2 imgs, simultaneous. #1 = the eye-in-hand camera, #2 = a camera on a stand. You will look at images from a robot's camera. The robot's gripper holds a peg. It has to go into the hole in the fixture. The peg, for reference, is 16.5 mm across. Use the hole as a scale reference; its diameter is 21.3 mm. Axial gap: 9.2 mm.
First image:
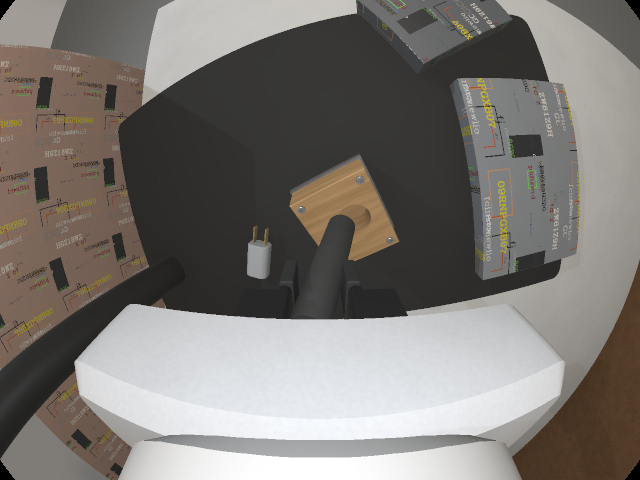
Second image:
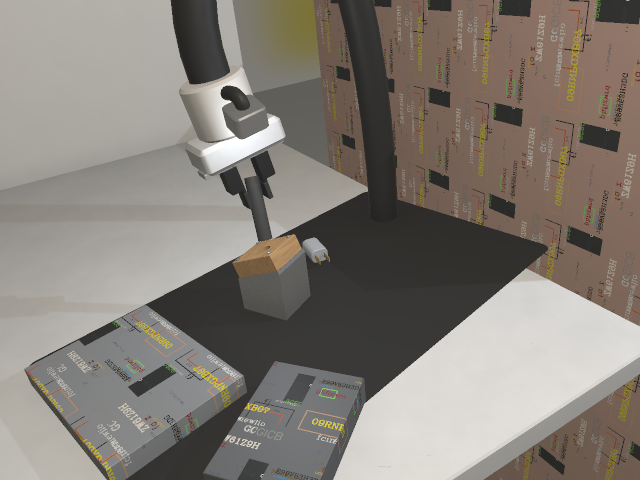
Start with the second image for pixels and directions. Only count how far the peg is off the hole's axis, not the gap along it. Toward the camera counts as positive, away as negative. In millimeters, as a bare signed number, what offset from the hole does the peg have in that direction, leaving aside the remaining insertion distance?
-1.8

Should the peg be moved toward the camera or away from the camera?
toward the camera

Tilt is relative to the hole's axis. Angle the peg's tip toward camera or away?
away

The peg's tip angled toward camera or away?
toward

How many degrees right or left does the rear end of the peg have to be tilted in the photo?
13° left.

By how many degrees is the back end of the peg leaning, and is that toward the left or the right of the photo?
13°, toward the right.
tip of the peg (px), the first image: (341, 226)
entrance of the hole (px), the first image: (354, 219)
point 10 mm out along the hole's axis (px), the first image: (356, 227)
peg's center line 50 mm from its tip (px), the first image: (322, 286)
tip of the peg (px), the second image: (265, 239)
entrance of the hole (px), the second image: (261, 250)
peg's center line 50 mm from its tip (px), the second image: (255, 196)
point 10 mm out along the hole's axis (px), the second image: (258, 242)
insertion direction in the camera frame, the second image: [0.40, 0.87, 0.27]
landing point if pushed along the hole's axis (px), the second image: (268, 246)
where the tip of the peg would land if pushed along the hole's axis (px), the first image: (340, 218)
